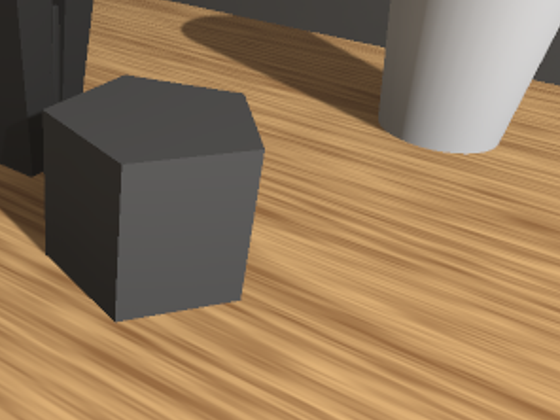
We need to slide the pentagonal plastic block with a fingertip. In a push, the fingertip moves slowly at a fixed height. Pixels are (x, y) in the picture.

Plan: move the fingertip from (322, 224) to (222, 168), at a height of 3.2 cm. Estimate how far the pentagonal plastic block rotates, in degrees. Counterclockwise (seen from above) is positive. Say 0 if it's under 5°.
12
